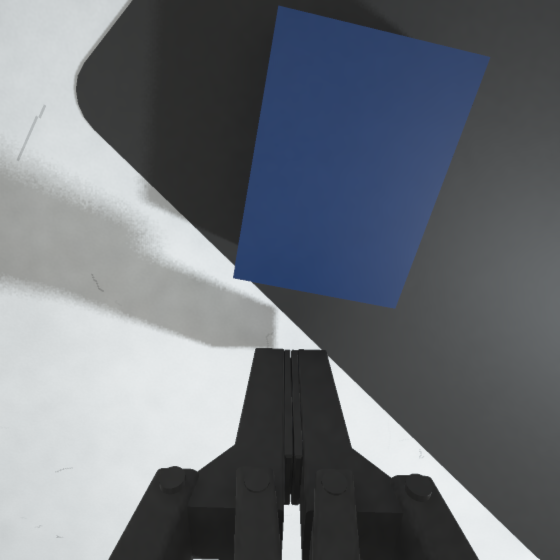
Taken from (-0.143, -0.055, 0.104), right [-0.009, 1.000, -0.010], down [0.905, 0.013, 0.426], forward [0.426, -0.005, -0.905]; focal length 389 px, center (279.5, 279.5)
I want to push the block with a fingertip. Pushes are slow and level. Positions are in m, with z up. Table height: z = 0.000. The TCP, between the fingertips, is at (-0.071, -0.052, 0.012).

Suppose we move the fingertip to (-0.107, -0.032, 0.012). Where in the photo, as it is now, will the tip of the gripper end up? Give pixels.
(369, 256)

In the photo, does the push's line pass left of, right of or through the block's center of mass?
Right of it

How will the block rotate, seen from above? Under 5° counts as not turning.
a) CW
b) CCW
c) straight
b

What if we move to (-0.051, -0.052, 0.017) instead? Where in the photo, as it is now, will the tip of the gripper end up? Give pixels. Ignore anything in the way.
(288, 433)
